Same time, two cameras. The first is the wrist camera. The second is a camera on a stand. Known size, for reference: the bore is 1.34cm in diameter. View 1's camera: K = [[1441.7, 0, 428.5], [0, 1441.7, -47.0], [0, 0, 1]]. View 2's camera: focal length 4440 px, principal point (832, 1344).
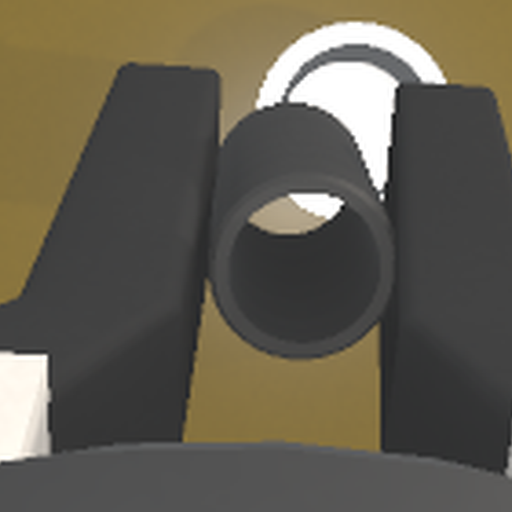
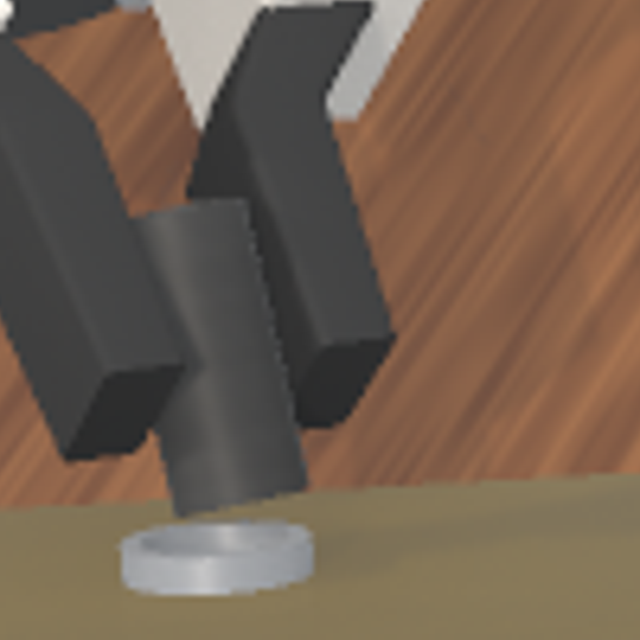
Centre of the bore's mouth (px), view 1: (355, 120)
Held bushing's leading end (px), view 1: (289, 175)
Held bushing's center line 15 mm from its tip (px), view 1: (297, 222)
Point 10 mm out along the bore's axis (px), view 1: (360, 115)
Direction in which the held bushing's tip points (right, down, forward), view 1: [-0.13, -0.08, 0.99]
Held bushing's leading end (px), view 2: (243, 504)
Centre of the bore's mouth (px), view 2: (215, 538)
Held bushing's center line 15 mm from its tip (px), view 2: (204, 340)
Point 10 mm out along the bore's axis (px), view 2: (206, 427)
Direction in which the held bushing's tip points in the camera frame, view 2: [0.21, 0.96, 0.21]
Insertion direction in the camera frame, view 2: [0.03, 0.93, 0.37]
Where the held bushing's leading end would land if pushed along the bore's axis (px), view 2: (245, 522)
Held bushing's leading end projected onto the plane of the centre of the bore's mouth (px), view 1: (289, 175)

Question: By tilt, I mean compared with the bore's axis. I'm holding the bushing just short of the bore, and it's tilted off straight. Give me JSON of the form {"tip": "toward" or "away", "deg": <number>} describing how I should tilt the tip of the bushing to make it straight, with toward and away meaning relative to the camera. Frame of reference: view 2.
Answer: {"tip": "away", "deg": 10.7}

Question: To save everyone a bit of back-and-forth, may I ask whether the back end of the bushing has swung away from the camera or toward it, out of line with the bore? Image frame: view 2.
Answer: Away

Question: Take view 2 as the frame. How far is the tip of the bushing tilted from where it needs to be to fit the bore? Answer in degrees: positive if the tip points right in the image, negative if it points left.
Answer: +8.7°

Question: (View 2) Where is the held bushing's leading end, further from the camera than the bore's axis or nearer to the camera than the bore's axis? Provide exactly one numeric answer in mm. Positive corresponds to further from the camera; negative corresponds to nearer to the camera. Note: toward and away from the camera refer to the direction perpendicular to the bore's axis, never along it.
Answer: 7

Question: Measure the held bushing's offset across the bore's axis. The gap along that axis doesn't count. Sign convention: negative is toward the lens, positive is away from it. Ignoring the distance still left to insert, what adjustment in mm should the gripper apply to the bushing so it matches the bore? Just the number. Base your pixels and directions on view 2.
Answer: -7

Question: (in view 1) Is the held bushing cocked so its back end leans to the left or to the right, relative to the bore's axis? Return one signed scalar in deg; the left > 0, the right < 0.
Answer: -2.8

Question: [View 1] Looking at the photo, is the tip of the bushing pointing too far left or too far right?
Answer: It's pointing too far left.
